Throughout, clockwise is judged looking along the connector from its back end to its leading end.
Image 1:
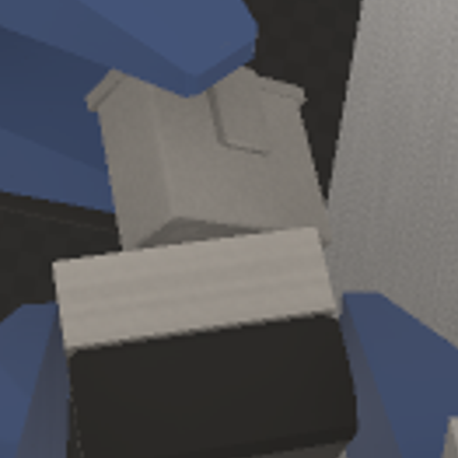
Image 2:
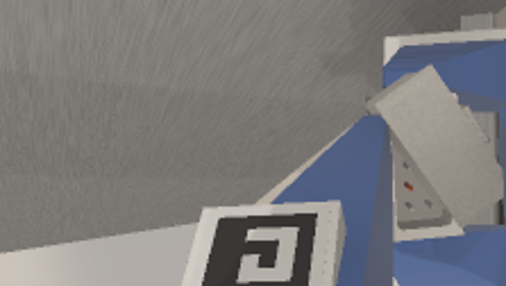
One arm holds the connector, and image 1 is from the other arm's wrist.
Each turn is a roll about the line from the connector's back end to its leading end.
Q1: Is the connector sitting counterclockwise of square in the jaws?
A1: Yes
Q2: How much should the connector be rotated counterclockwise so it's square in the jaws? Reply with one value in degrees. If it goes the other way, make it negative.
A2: -32
